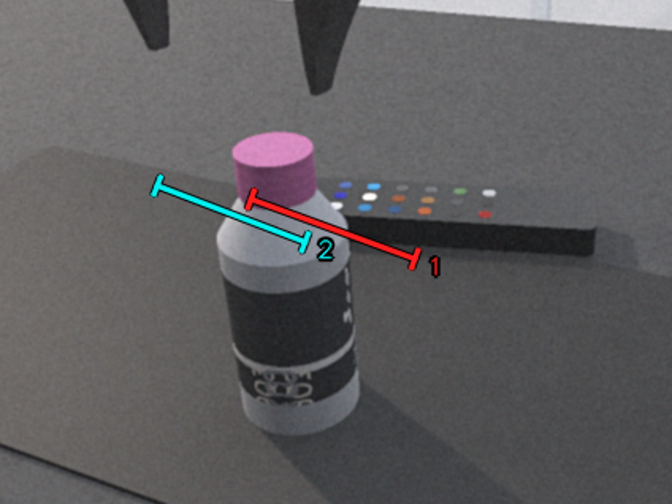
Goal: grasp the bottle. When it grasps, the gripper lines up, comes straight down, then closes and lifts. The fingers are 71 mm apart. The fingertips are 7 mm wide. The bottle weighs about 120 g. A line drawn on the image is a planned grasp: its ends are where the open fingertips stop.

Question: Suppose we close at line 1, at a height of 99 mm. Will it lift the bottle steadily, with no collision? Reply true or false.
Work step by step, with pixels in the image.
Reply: Open fingertips: (251, 199) and (414, 258)
Way in: a finger hits the bottle at (248, 159).
Answer: false
